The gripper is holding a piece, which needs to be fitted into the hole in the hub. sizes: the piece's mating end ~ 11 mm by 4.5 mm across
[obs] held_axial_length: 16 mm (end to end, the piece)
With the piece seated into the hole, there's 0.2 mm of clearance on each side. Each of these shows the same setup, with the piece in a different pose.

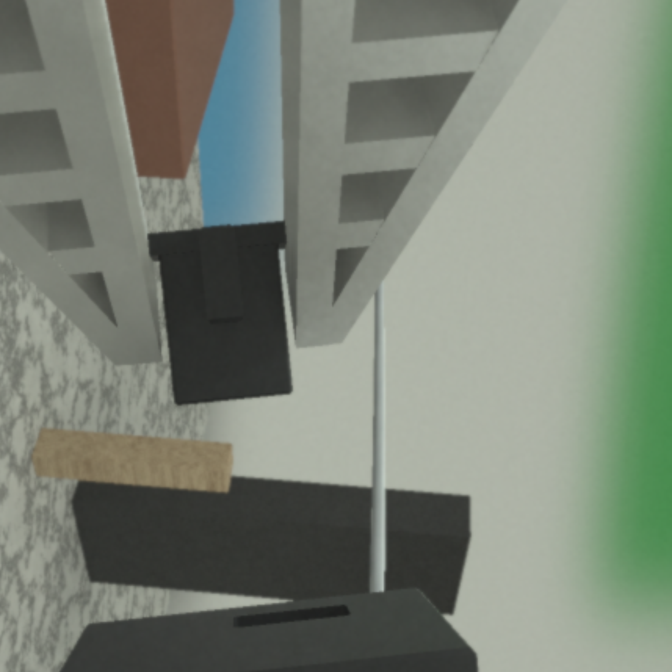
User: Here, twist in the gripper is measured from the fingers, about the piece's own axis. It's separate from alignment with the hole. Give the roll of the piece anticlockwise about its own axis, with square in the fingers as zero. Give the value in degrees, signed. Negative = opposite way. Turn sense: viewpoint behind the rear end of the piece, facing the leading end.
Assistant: 0
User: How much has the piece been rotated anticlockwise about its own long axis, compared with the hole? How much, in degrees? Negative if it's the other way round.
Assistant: 0
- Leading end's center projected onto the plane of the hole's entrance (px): (257, 625)

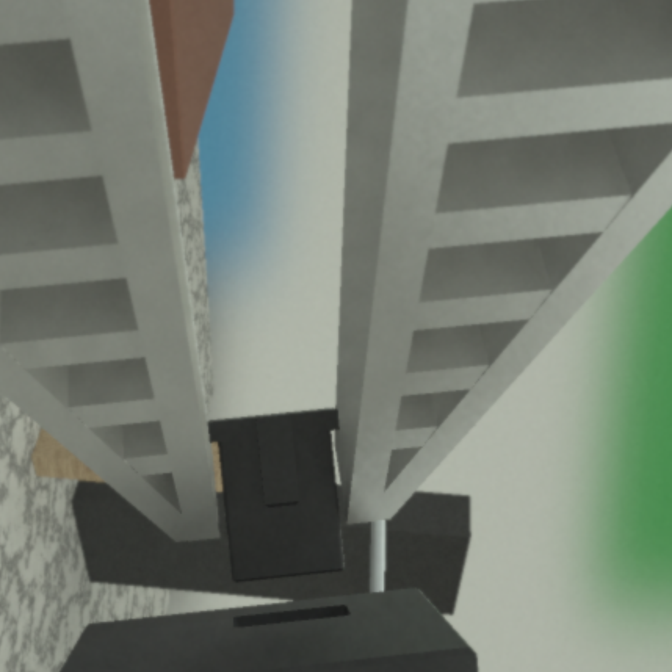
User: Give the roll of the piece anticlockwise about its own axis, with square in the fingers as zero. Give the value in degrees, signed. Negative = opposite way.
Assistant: 0
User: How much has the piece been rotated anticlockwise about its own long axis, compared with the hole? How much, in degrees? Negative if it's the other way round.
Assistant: 0
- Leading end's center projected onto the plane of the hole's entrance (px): (291, 612)

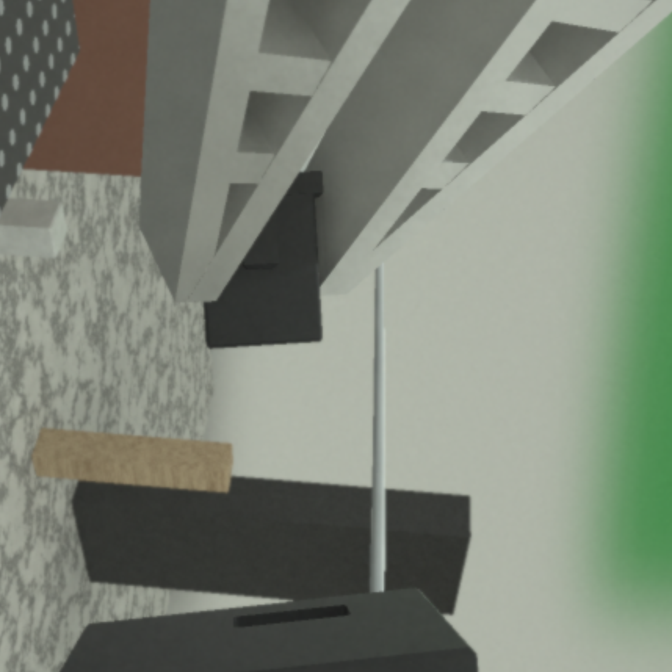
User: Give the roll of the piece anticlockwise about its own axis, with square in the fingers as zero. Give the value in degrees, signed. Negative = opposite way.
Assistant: -31
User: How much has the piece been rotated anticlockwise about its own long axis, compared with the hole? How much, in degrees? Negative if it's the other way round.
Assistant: 2
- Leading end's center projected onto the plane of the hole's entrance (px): (291, 616)
